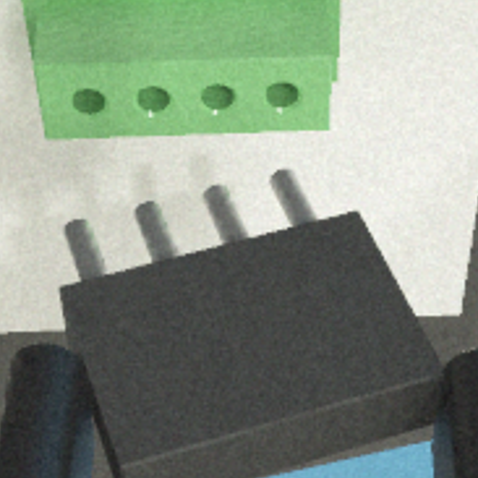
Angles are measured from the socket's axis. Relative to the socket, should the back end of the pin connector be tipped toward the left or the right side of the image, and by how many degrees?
Toward the left side, 17 degrees
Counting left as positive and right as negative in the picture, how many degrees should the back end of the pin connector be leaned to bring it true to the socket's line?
17°
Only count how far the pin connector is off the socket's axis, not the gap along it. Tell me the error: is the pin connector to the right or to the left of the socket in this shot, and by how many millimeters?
To the left, 1 millimeter
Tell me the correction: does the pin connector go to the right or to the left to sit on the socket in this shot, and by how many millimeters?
To the right, 1 millimeter
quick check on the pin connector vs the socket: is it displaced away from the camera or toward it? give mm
toward the camera, 4 mm
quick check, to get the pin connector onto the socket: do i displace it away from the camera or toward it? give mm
away from the camera, 4 mm
